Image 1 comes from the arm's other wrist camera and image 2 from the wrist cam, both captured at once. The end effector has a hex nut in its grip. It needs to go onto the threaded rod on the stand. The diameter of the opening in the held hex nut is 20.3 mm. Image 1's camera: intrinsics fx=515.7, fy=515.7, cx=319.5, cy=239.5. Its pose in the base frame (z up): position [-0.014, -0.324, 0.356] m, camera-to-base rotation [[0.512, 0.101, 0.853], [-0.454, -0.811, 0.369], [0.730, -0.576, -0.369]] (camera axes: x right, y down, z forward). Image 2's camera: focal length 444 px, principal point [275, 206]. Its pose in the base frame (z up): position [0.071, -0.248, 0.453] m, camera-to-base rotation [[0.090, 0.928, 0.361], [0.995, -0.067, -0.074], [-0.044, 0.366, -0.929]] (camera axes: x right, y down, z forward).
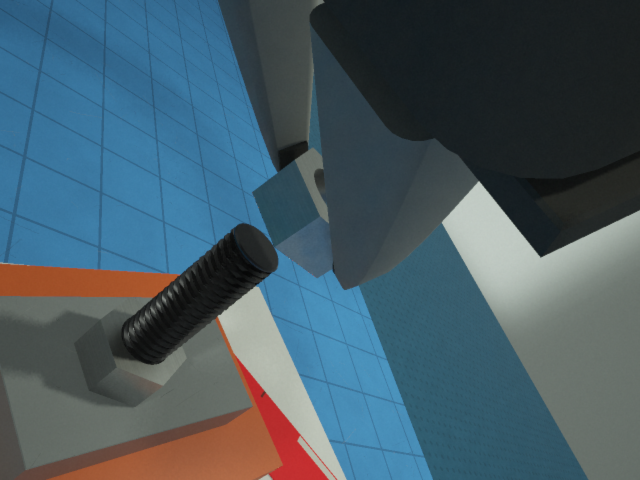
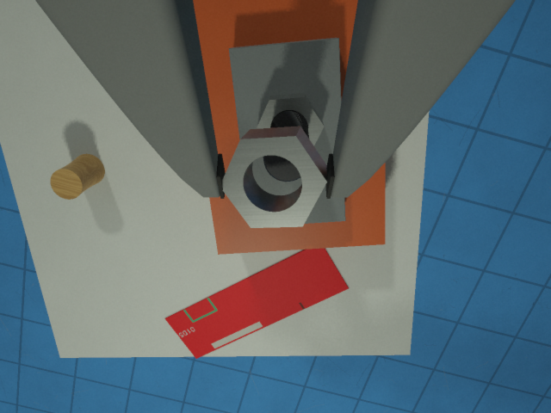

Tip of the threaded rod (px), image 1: [258, 246]
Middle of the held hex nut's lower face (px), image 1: [293, 226]
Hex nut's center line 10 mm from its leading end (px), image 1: [318, 209]
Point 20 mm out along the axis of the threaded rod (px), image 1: [302, 209]
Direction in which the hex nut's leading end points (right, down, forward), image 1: [-0.76, 0.50, 0.41]
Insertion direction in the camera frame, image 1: [-0.73, 0.58, 0.37]
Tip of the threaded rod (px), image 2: [287, 159]
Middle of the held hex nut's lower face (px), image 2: [278, 170]
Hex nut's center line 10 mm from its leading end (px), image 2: [275, 178]
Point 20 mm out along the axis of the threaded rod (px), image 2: [285, 174]
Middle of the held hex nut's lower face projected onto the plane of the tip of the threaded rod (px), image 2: [280, 159]
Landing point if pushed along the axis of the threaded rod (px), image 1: [261, 252]

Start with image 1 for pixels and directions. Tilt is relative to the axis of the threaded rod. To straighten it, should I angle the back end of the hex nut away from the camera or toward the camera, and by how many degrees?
Away from the camera, 3 degrees

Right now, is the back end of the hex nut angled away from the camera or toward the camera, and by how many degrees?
Toward the camera, 3 degrees

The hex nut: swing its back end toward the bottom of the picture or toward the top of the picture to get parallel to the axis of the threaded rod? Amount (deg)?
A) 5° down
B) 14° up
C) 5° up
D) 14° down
C

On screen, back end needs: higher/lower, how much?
Higher, 5°

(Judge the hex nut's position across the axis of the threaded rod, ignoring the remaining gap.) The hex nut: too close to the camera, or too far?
Too close

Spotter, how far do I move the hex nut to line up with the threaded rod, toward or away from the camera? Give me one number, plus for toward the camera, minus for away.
-1.4 mm

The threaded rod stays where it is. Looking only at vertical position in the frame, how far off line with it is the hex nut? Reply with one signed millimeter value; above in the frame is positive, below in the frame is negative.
-2.3 mm

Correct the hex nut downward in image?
No

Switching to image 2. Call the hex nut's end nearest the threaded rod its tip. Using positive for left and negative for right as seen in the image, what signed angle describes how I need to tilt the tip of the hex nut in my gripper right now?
6°

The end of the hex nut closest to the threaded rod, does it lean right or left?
It leans right.
